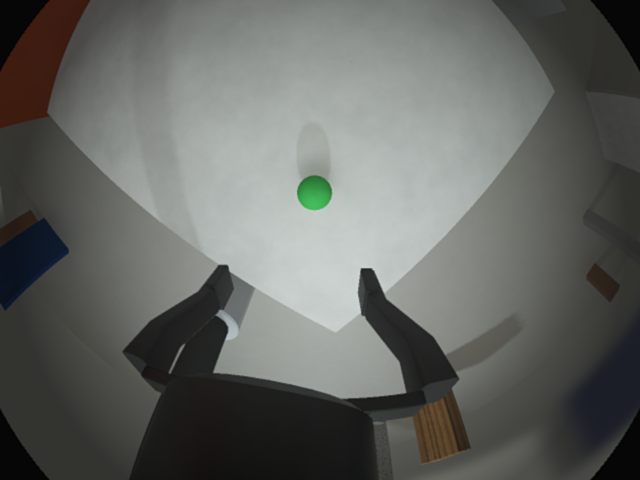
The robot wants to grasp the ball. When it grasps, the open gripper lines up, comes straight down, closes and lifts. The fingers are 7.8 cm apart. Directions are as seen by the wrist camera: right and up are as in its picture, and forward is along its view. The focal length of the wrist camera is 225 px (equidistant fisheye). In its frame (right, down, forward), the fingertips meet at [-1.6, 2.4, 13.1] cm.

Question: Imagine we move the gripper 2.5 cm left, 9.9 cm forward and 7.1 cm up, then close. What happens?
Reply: A finger hits the ball on the way in.

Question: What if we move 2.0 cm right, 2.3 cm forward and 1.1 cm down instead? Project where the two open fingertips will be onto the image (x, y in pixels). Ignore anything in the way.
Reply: [269, 287] and [379, 288]

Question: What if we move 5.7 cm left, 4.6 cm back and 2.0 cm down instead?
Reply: [120, 317] and [240, 344]

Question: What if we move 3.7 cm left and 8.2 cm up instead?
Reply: [188, 156] and [297, 146]

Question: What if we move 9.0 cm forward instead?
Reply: [265, 263] and [343, 264]

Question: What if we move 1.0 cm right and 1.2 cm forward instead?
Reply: [252, 275] and [370, 277]

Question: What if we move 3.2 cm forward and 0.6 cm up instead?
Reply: [247, 262] and [351, 264]

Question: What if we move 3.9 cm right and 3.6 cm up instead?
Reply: [292, 218] and [419, 220]
